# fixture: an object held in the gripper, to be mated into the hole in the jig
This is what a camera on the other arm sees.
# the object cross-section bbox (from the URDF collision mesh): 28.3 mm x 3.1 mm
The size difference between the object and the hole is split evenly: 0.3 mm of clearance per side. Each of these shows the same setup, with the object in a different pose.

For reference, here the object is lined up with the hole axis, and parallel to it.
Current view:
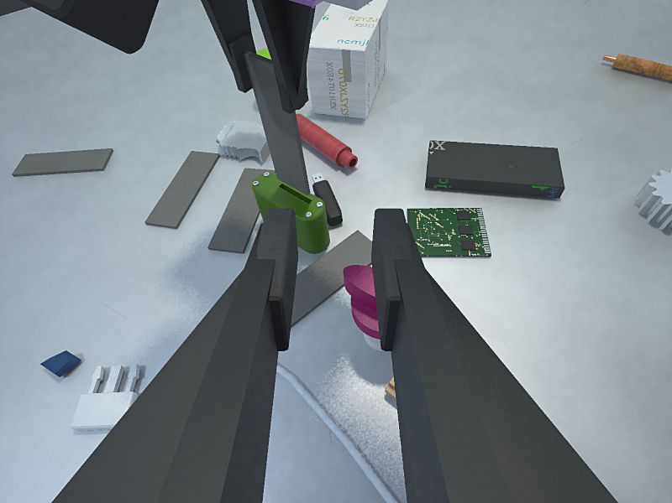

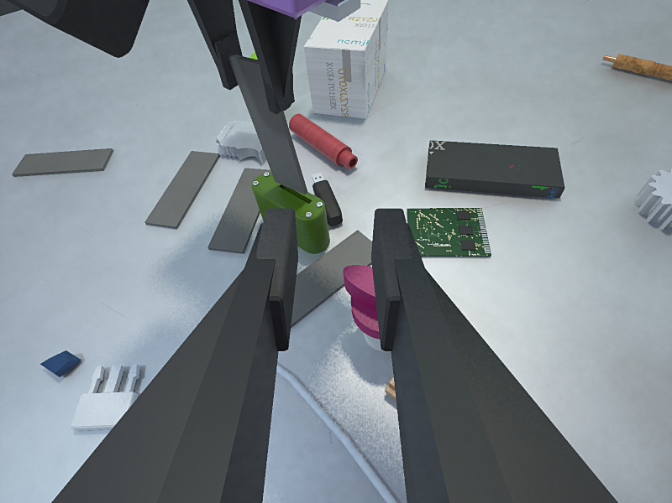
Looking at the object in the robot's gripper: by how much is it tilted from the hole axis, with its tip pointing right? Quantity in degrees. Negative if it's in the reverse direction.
4
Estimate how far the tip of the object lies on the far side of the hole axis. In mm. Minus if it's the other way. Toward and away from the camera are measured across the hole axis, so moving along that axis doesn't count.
1.4
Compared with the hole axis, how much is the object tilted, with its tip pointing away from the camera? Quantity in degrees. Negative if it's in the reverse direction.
-4
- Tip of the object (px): [291, 186]

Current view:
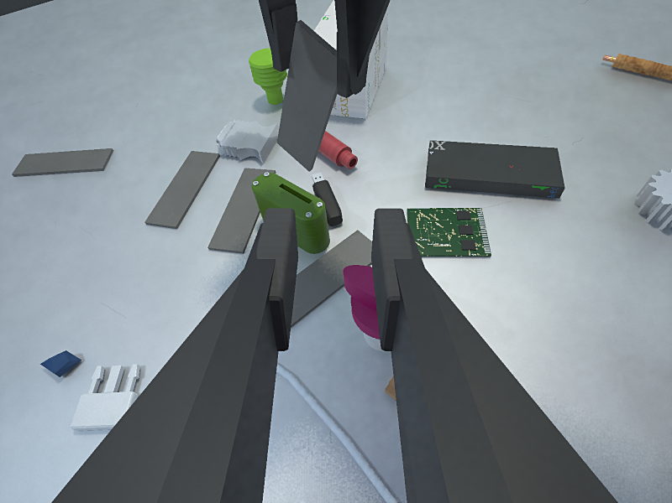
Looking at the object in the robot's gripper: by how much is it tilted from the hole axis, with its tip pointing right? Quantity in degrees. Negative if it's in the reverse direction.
-14
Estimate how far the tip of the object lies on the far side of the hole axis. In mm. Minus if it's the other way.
3.0
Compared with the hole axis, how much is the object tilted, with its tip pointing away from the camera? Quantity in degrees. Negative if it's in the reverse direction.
18
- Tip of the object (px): [294, 156]

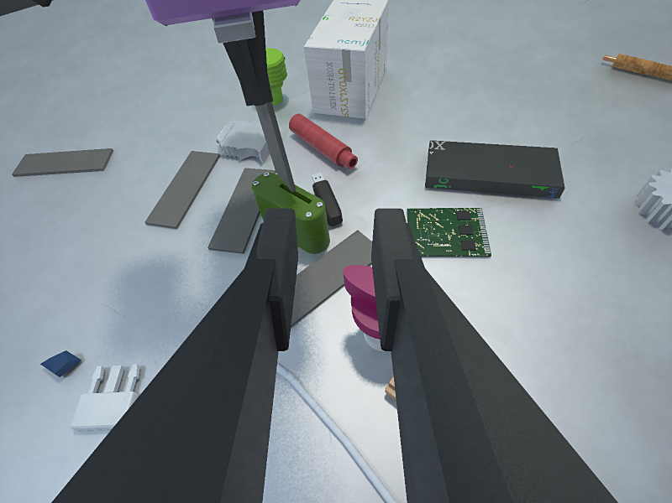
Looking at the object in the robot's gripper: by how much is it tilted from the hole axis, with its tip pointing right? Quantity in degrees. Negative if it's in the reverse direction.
2
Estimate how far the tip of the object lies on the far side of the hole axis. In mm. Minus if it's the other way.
5.8
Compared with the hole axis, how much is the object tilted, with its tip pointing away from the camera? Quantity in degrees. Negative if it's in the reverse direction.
-7
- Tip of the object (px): [285, 181]

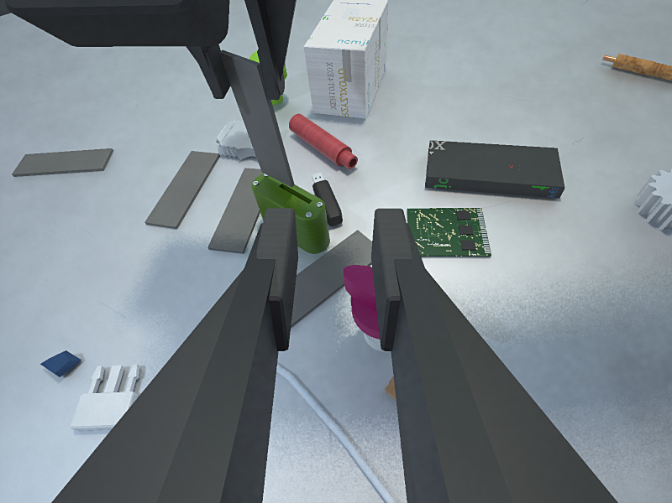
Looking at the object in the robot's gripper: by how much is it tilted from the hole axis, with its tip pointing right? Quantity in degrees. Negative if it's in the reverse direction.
2
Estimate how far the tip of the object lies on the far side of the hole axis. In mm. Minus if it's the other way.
12.8
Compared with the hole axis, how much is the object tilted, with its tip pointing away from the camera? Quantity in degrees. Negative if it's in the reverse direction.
1
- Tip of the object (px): [278, 178]

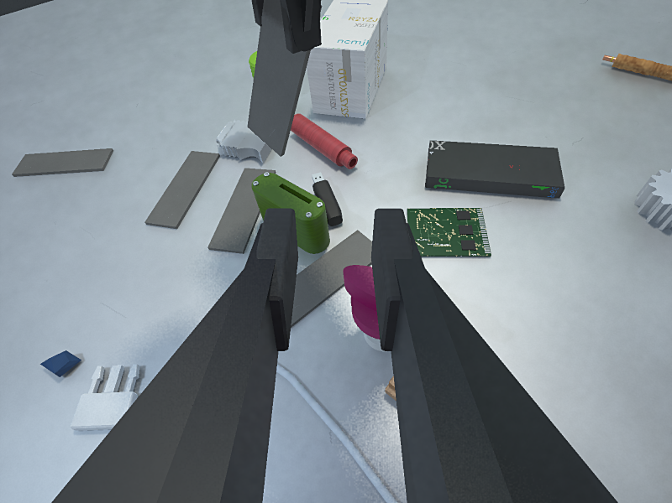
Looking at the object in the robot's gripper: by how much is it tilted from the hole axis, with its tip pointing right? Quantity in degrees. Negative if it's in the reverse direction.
-19
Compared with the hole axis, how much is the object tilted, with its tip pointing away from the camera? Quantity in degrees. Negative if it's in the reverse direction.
10
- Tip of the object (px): [265, 140]

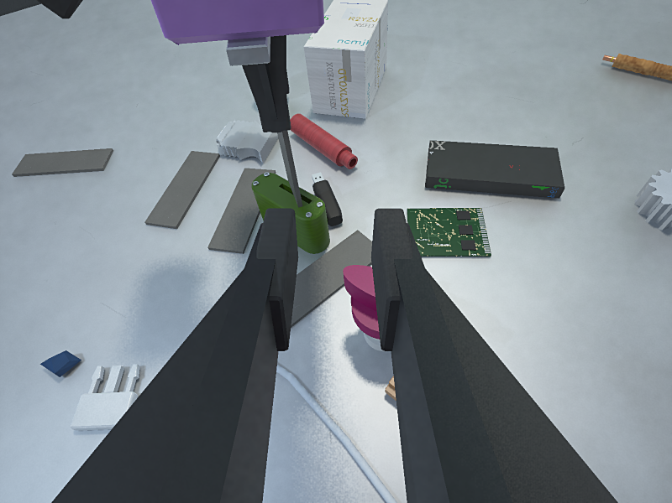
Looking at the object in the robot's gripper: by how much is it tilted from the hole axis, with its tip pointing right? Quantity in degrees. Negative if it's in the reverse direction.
-1
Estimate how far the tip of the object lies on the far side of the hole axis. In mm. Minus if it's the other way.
0.0
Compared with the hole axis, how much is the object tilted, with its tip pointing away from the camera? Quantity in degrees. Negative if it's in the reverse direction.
3
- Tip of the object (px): [295, 192]

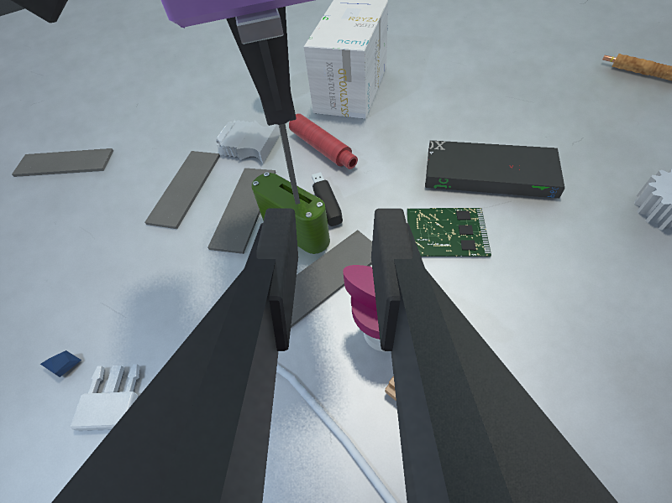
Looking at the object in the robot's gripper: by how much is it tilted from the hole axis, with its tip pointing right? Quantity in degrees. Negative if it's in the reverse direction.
-1
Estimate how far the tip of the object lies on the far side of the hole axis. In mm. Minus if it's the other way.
-3.9
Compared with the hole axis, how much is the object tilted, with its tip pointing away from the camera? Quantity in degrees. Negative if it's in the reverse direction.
3
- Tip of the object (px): [294, 188]
